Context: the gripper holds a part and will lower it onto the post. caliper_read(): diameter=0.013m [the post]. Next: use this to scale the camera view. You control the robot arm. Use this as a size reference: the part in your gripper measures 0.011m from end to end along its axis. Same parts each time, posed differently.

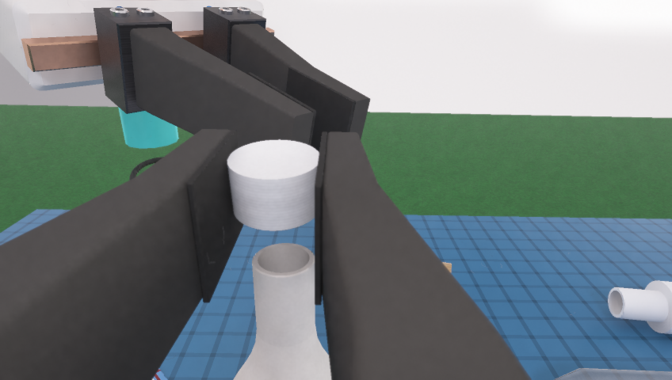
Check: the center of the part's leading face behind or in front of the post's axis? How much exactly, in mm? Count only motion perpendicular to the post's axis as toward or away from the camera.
Behind, 3.3 mm
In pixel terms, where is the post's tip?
(283, 258)
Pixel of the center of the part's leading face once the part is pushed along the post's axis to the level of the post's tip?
(279, 250)

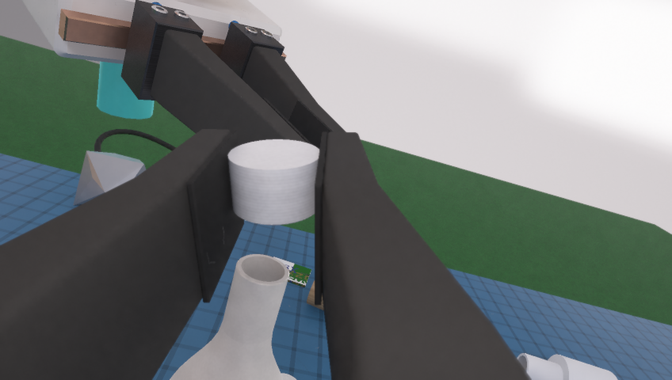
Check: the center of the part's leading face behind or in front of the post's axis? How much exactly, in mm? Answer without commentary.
In front, 9.3 mm
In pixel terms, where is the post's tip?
(263, 268)
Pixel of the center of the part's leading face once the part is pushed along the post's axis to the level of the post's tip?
(254, 290)

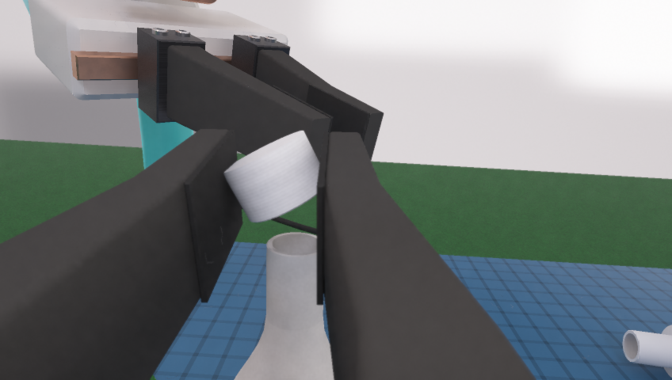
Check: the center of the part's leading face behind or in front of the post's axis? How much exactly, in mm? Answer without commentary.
In front, 3.9 mm
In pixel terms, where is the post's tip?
(296, 243)
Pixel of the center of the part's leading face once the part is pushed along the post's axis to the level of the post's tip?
(288, 250)

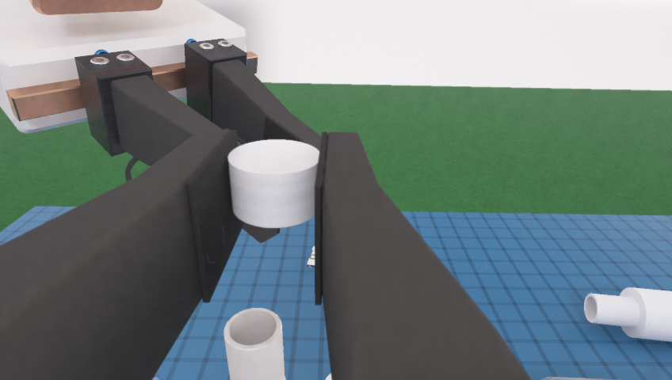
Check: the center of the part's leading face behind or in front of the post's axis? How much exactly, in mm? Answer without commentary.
Behind, 2.7 mm
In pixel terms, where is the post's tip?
(253, 327)
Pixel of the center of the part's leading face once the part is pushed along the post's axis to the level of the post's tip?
(282, 314)

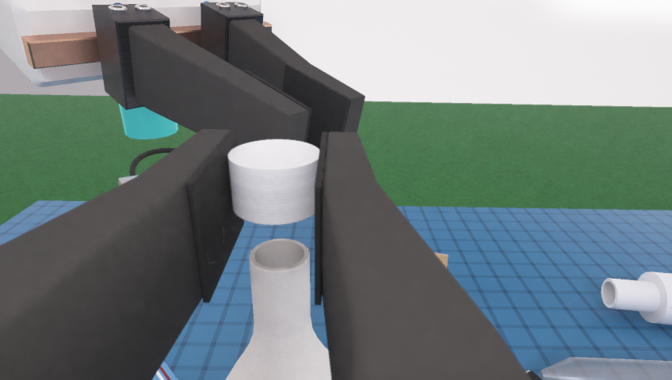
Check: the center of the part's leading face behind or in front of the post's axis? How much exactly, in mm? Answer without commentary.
0.0 mm
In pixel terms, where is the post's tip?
(279, 253)
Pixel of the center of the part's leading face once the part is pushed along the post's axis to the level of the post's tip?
(279, 253)

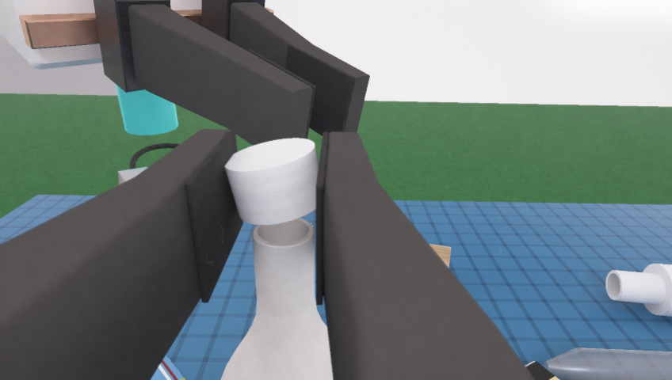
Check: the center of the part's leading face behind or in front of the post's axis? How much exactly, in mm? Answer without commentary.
0.0 mm
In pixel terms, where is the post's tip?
(283, 230)
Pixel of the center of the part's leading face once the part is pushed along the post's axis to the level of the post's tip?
(283, 230)

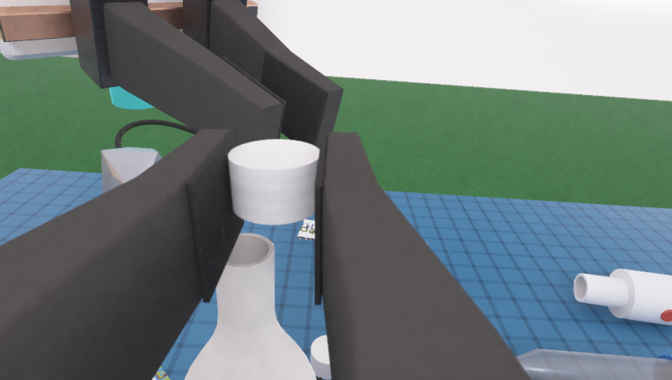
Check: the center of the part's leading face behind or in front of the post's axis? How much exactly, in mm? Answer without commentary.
In front, 1.5 mm
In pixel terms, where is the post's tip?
(244, 249)
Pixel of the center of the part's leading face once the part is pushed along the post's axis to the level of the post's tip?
(277, 251)

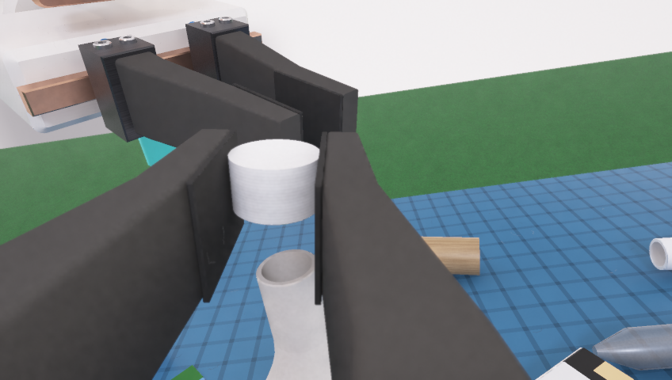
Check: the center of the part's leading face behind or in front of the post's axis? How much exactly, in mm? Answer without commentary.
Behind, 3.7 mm
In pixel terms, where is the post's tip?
(286, 266)
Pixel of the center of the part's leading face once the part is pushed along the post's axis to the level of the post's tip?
(289, 255)
